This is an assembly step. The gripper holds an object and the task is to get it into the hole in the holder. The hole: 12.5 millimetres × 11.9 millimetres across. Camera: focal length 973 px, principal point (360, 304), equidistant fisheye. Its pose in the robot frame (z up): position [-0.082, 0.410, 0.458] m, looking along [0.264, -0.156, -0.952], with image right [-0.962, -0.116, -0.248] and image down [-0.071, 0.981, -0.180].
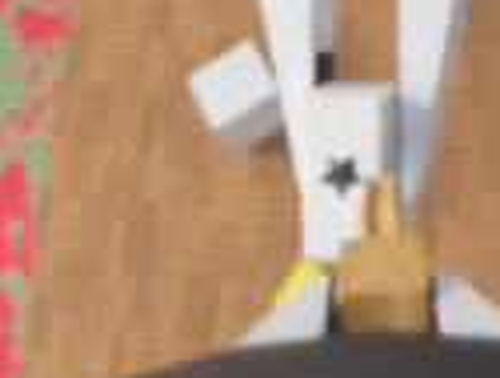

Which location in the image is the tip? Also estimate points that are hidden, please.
(379, 192)

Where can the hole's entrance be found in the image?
(341, 175)

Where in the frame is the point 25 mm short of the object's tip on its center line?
(380, 220)

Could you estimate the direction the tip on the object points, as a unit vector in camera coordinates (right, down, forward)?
[0.01, -0.34, 0.94]

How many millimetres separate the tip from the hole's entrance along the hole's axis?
1 mm

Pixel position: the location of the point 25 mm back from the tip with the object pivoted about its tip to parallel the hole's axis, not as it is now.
(348, 219)

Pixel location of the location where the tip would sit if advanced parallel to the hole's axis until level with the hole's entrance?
(380, 191)

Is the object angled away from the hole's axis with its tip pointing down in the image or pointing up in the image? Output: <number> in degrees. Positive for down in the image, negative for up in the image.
0.0

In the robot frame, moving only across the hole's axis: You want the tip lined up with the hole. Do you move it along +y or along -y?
-y

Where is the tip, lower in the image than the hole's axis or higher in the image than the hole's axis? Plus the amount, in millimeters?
3 mm lower

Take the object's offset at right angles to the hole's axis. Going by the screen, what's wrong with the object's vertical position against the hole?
It's low

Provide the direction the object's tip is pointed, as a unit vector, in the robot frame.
[0.26, -0.48, -0.84]

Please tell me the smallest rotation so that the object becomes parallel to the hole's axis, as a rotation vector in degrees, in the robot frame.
[0, 13, -7]
